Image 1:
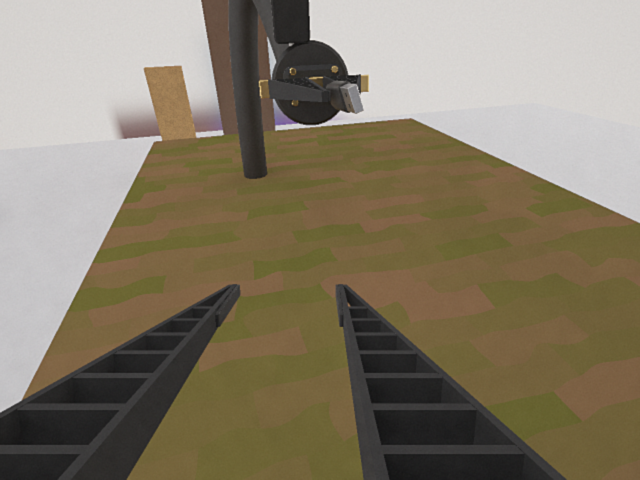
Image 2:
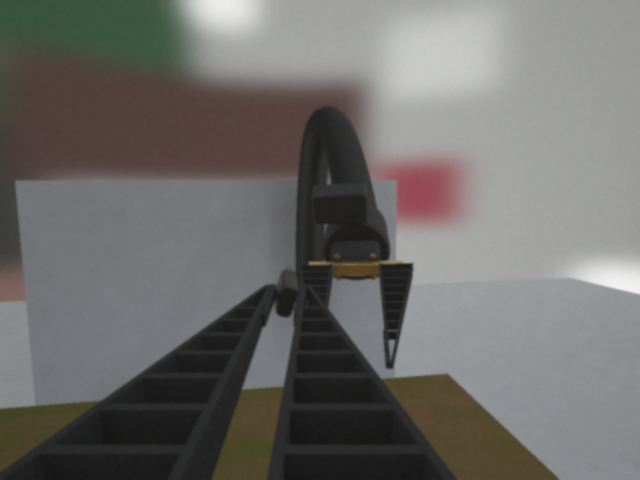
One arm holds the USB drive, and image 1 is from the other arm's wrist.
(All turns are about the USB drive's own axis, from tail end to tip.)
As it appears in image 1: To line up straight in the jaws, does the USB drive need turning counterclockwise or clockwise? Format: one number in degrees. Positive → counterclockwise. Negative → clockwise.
-19
